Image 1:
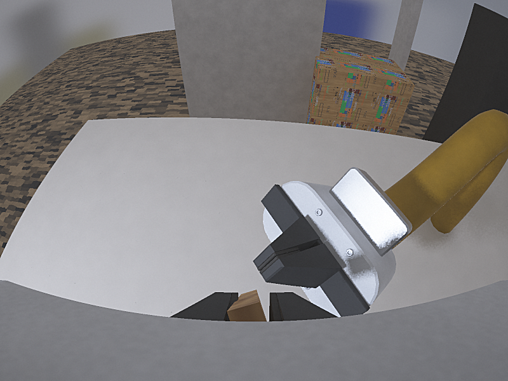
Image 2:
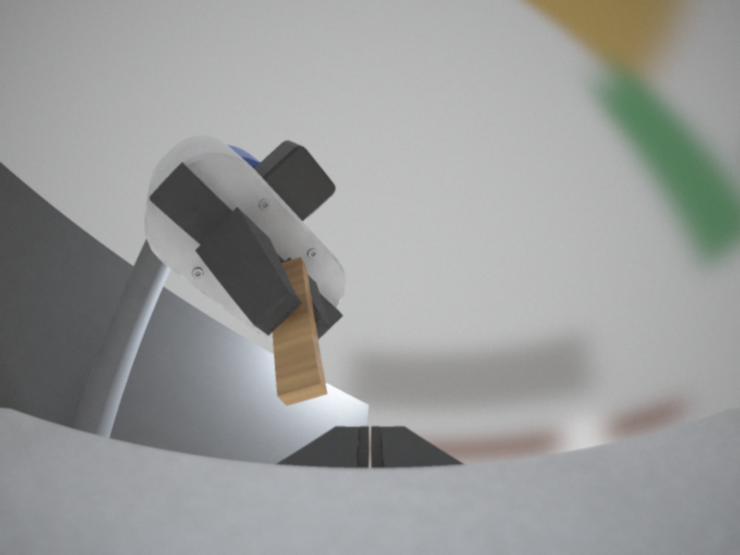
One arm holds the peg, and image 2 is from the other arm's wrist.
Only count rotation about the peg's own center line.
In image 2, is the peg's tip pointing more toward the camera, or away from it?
toward
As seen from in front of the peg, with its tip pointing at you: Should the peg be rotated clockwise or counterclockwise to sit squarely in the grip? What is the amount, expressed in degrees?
counterclockwise, 17°
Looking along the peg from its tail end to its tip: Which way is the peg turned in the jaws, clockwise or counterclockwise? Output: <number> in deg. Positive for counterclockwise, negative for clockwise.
+17
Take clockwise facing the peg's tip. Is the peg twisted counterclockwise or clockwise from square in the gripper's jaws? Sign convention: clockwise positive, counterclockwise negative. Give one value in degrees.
+17
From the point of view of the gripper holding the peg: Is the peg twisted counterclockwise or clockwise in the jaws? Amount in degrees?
counterclockwise, 17°
